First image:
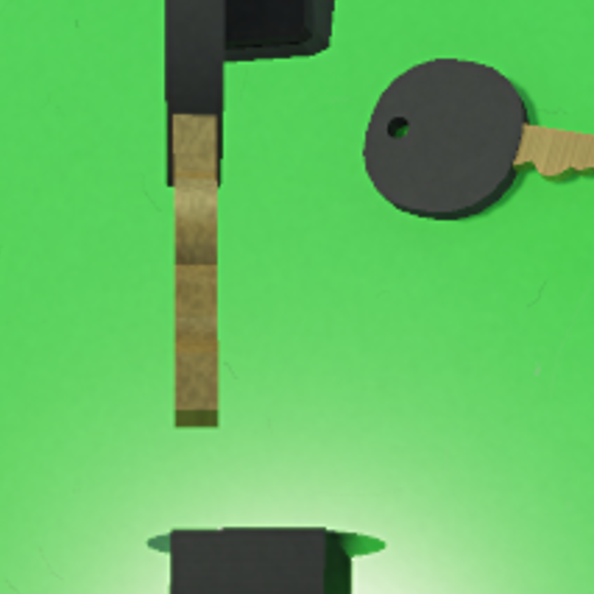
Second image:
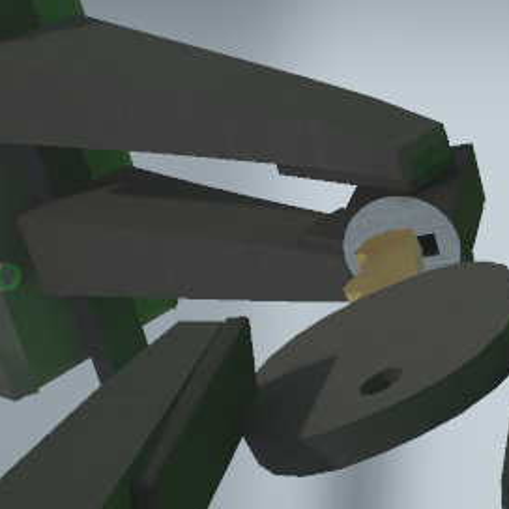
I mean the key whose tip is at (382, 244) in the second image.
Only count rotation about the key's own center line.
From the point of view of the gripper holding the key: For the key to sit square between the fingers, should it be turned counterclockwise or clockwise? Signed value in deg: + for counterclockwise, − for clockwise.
-22
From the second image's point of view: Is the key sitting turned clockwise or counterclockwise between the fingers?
counterclockwise
